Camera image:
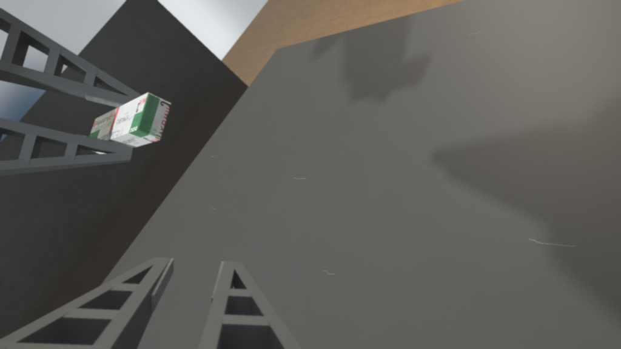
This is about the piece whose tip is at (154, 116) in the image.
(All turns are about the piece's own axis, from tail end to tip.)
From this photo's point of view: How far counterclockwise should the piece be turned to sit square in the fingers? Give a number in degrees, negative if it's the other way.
5
